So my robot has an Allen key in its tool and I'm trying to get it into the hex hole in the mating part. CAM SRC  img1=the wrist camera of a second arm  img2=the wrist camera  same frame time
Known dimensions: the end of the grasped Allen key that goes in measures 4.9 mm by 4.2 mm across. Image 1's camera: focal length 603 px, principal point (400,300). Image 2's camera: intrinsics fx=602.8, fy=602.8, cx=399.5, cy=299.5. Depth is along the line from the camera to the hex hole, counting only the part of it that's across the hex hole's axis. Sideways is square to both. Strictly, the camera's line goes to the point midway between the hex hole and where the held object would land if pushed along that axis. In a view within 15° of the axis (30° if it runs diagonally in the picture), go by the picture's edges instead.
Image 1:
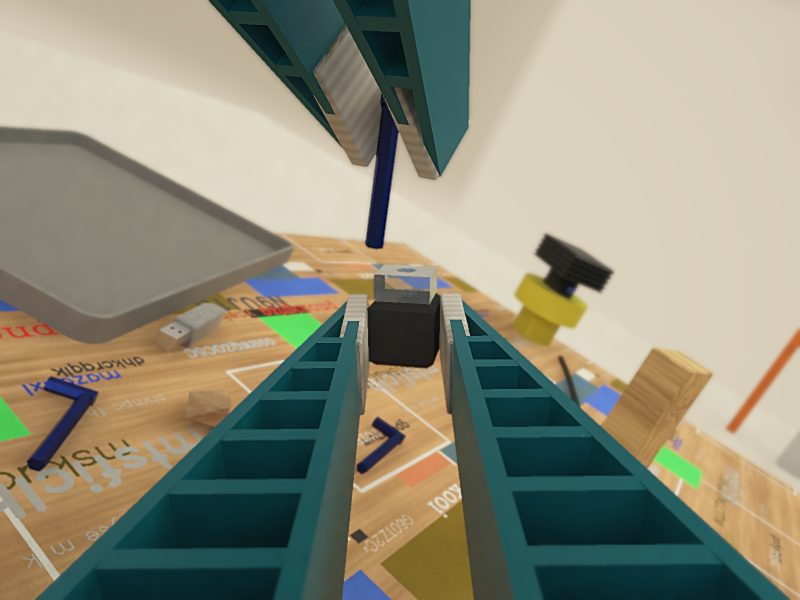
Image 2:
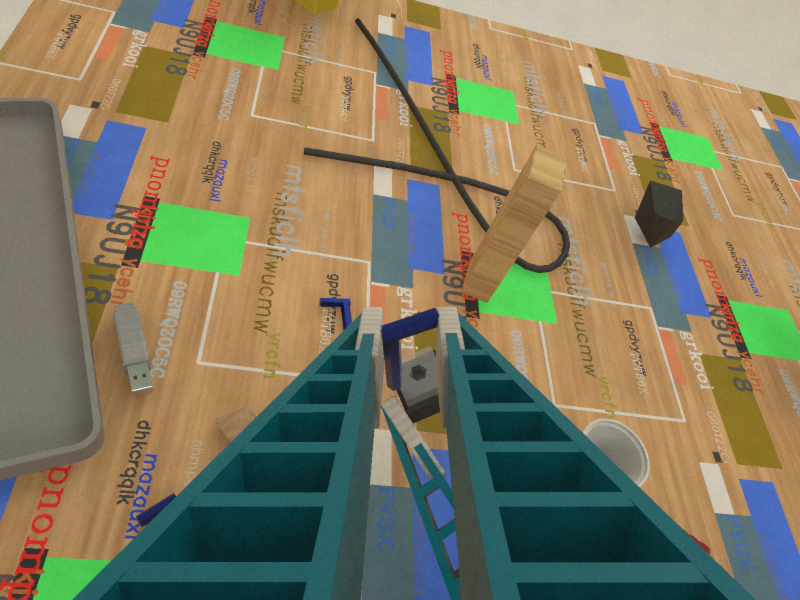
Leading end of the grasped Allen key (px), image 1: (373,247)
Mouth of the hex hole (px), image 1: (406,270)
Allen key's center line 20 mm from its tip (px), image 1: (384,167)
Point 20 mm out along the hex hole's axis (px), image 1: (407,191)
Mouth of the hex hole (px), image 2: (418,372)
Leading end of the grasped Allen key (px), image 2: (394,383)
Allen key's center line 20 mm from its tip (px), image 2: (392,357)
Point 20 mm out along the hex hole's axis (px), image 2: (410,350)
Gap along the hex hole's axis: 6.0 mm
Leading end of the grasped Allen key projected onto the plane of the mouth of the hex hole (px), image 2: (397,389)
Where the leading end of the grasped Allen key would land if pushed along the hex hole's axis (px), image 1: (373,270)
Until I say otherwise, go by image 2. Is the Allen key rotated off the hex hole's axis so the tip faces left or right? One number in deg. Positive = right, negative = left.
-7.4
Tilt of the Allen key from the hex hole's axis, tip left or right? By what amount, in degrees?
Left, 7.4°
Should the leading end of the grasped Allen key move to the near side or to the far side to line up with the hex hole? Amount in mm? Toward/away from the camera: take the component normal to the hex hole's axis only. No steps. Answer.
Far side, 2.6 mm
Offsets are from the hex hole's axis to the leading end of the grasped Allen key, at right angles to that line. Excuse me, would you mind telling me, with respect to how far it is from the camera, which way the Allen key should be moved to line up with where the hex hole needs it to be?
Farther from the camera
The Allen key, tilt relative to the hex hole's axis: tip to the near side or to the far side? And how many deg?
Near side, 0.4°
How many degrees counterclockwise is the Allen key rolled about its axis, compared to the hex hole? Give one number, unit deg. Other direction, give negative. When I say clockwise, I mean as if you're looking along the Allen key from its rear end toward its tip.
-1.6
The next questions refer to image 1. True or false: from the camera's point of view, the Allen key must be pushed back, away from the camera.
True
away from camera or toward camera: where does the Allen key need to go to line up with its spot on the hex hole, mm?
away from camera, 0.7 mm
